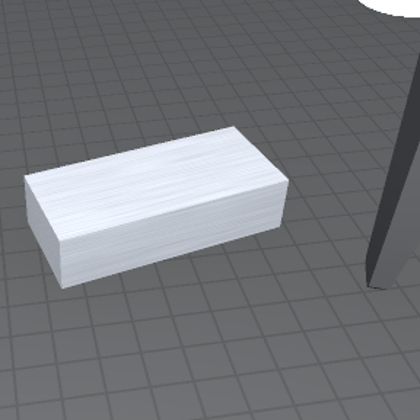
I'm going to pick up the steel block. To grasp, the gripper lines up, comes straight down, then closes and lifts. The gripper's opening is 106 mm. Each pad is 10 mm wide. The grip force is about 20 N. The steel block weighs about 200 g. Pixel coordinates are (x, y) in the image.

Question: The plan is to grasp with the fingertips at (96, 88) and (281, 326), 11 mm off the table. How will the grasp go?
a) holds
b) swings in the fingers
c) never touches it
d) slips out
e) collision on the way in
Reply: a
